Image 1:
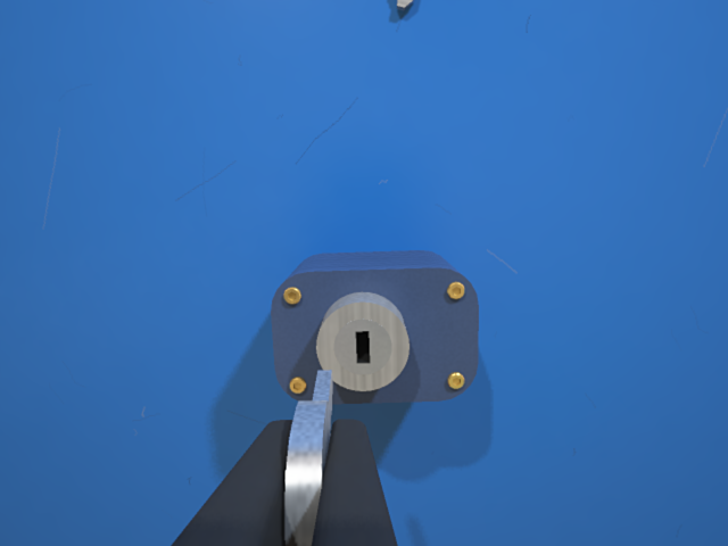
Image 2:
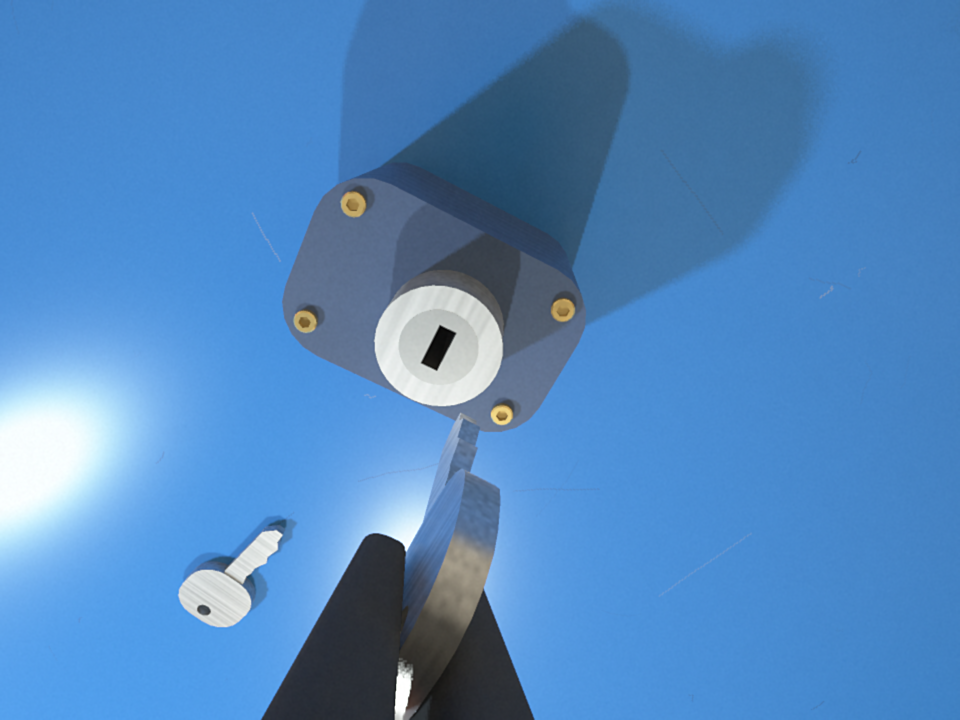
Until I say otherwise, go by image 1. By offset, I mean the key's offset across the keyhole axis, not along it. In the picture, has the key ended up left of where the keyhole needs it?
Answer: Yes

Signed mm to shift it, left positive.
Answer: -6.4 mm

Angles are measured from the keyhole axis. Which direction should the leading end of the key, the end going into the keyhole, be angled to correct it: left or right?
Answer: right

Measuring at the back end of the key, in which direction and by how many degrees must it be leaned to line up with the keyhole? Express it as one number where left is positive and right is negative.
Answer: +1.9°
